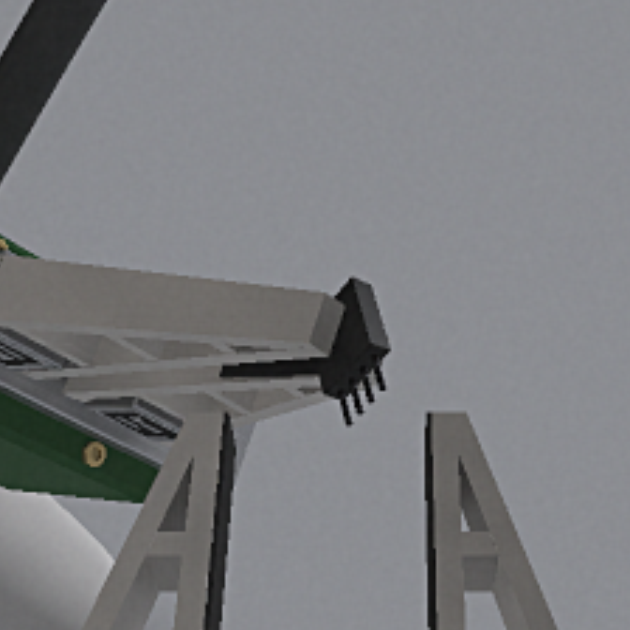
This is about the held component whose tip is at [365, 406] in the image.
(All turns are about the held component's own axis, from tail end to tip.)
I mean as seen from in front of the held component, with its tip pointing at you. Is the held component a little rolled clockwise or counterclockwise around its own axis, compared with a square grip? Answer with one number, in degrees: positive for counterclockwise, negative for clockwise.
12
